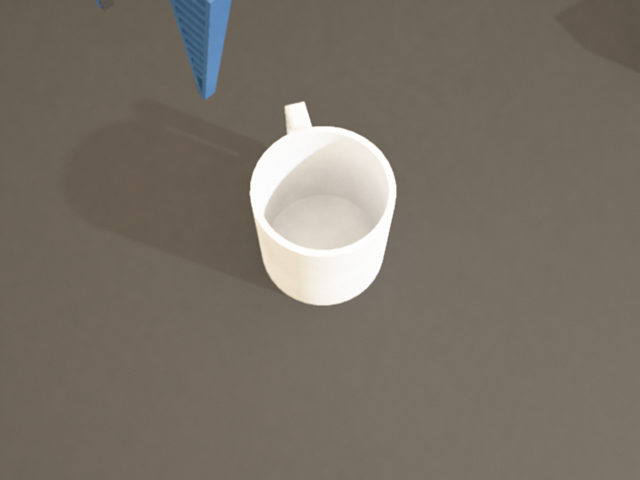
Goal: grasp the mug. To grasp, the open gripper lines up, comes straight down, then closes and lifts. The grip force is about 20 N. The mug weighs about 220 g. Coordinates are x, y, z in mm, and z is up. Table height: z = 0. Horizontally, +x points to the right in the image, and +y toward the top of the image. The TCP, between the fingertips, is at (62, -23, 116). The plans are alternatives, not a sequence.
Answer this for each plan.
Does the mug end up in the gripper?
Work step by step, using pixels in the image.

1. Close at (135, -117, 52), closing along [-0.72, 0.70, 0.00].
Open fingertips: (237, 201) and (333, 289)
Their height above the table: 52 mm
Way in: clear.
The fingers overlap it by 35 mm from their tips.
They meet a corner or a slope.
That's too steep for friction to hold.
Answer: No.

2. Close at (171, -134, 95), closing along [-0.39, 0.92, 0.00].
Open fingertips: (317, 179) and (379, 309)
Their height above the table: 95 mm
Way in: clear.
Between the pads: nothing. They close 8 mm short of it.
Answer: No.

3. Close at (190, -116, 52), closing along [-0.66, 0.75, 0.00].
Open fingertips: (329, 195) and (422, 290)
Their height above the table: 52 mm
Way in: clear.
The fingers overlap it by 35 mm from their tips.
Width at the pads: 5 mm
Once gripped, the pads press on it about 10° from head-on.
Weight: about 220 g
Center of mass: (320, 216), 44 mm horizontally from the middle of where it's gripped
The pads can hold that.
Answer: Yes.

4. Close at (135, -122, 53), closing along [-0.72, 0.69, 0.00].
Open fingertips: (236, 207) and (334, 295)
Their height above the table: 53 mm
Way in: clear.
The fingers overlap it by 34 mm from their tips.
They meet a corner or a slope.
That's too steep for friction to hold.
Answer: No.

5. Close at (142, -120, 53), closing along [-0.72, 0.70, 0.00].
Open fingertips: (248, 205) and (345, 294)
Their height above the table: 53 mm
Way in: clear.
The fingers overlap it by 34 mm from their tips.
They meet a corner or a slope.
That's too steep for friction to hold.
Answer: No.

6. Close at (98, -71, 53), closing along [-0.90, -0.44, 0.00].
Open fingertips: (164, 201) and (285, 150)
Their height above the table: 53 mm
Way in: a finger hits the mug at (294, 135).
Answer: No.

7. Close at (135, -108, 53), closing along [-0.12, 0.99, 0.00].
Open fingertips: (277, 170) and (291, 293)
Their height above the table: 53 mm
Way in: a finger hits the mug at (280, 141).
Answer: No.

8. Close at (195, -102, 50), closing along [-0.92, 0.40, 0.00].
Open fingertips: (321, 198) and (446, 246)
Their height above the table: 50 mm
Way in: clear.
The fingers overlap it by 37 mm from their tips.
Width at the pads: 5 mm
Once gripped, the pads press on it head-on.
Weight: about 220 g
Center of mass: (320, 216), 42 mm horizontally from the middle of where it's gripped
The pads can hold that.
Answer: Yes.
